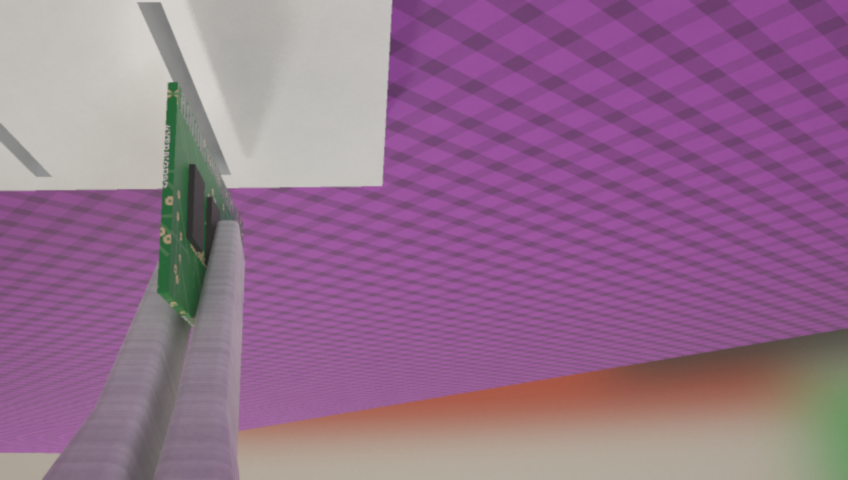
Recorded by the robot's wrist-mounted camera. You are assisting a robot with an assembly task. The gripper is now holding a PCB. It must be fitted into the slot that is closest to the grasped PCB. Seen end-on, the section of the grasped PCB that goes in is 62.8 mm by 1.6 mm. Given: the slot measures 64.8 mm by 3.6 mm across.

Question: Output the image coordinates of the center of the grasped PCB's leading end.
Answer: (212,165)

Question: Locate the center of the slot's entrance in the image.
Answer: (193,106)

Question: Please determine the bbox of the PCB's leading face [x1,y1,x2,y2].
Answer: [169, 84, 242, 220]

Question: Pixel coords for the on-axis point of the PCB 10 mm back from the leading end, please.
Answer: (211,213)

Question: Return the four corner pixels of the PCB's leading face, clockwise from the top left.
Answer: (169,85), (179,84), (242,219), (235,220)

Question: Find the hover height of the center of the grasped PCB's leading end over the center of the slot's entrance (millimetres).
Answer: 10 mm

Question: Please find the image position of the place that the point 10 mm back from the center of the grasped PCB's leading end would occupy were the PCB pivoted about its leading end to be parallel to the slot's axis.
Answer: (210,213)

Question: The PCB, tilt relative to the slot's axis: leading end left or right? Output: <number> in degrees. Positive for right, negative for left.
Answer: -1

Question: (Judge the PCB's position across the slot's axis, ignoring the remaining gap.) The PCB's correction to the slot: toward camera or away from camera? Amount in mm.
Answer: Toward camera, 5 mm.
